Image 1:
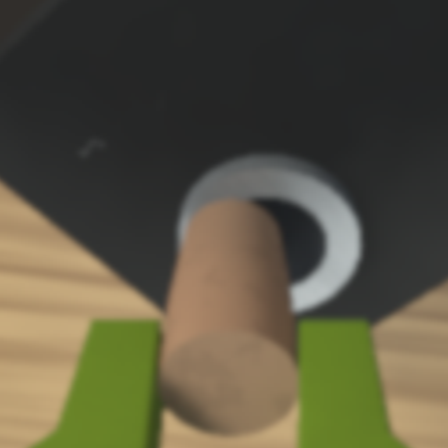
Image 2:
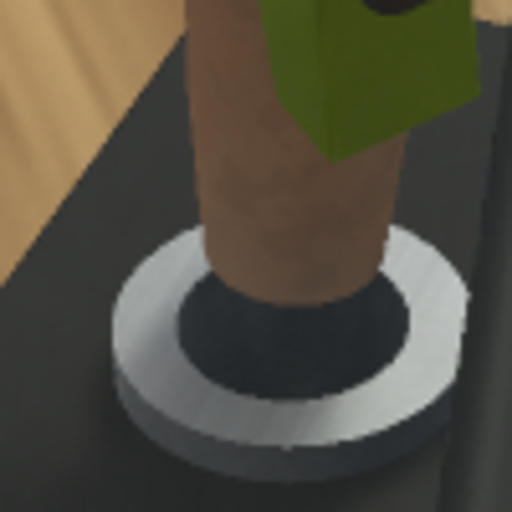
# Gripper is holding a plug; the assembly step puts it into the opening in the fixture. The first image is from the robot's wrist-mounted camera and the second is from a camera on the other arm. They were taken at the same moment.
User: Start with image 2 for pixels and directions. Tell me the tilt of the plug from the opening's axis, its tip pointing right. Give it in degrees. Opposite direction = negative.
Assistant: -3
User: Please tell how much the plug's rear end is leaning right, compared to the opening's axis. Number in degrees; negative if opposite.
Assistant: 3
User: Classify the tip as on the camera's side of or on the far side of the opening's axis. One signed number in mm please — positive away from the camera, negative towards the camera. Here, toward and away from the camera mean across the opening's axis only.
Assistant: 5.0
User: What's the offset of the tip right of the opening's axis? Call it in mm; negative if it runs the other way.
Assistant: 0.3
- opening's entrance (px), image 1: (269, 245)
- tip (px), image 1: (232, 239)
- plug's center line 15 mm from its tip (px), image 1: (230, 318)
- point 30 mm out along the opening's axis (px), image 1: (261, 422)
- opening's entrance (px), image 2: (292, 321)
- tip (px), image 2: (294, 244)
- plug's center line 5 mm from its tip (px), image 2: (297, 180)
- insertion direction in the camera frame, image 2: [0.02, 0.91, 0.40]
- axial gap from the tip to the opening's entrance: 2.0 mm
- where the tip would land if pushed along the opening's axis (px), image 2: (295, 270)
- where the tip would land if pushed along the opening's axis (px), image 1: (233, 229)
